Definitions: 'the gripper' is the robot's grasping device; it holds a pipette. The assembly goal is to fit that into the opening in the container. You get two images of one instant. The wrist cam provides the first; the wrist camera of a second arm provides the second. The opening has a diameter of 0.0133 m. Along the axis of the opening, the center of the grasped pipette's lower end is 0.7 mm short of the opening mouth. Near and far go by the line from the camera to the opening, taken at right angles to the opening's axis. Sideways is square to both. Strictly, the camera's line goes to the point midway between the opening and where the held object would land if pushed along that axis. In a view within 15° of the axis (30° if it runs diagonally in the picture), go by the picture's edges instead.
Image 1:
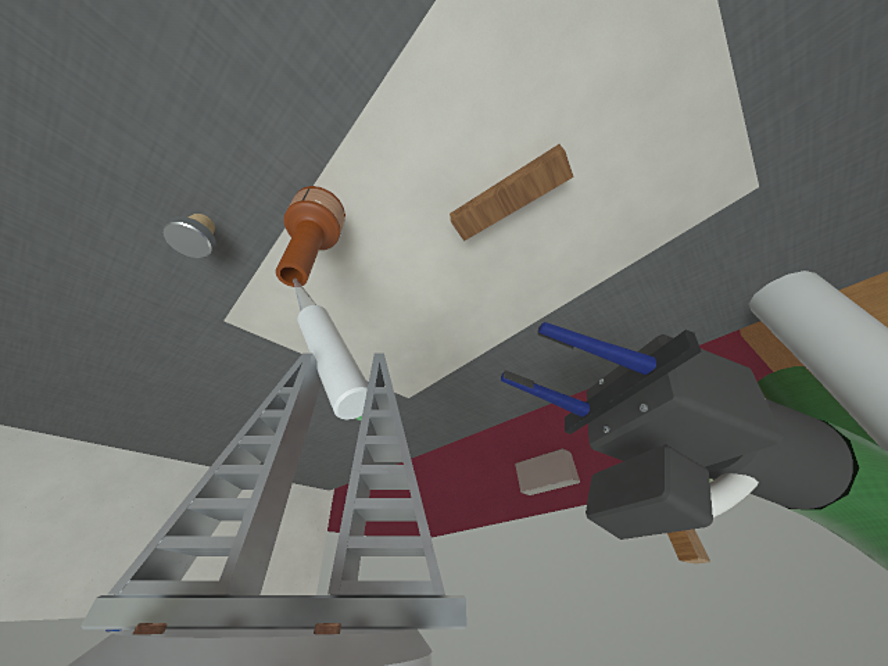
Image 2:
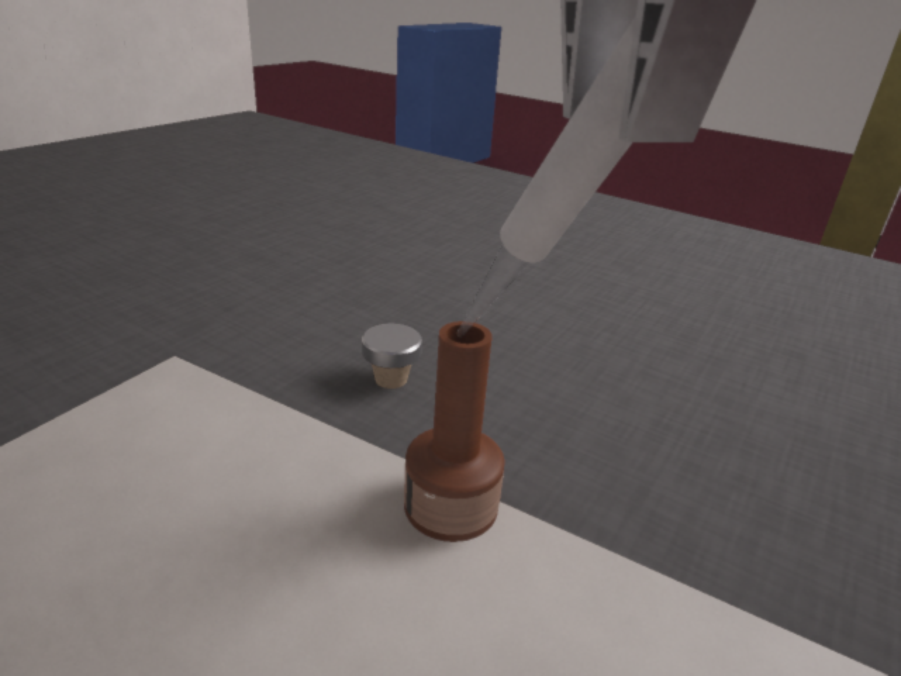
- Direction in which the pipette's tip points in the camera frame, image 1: [-0.52, -0.51, 0.69]
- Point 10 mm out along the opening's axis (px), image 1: (287, 286)
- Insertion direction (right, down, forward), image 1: [-0.05, -0.75, 0.66]
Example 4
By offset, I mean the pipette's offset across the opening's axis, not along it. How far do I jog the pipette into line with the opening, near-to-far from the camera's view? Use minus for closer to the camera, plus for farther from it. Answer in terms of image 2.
+2.0 mm
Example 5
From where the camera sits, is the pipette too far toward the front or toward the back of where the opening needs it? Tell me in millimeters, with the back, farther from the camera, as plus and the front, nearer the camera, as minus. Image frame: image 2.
-2.0 mm
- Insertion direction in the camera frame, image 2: [-0.06, 0.86, 0.50]
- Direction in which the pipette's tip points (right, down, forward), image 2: [-0.35, 0.52, 0.78]
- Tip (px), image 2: (459, 334)
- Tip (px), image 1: (295, 279)
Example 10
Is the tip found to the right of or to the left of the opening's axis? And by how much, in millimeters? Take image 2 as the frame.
Left, 2.1 mm
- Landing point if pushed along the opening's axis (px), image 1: (295, 279)
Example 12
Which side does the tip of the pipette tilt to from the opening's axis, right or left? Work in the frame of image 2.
Left
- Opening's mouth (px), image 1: (291, 275)
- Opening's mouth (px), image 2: (465, 334)
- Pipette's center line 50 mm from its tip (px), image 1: (313, 318)
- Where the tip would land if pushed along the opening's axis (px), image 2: (459, 336)
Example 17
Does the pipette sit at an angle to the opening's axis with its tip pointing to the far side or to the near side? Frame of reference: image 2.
Far side
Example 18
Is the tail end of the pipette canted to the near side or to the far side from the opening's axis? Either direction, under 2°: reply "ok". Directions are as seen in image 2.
Near side
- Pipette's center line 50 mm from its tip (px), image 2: (524, 241)
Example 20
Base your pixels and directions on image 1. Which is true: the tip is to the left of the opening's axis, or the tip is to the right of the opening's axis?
Right
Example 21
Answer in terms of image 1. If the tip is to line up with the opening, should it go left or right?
Left
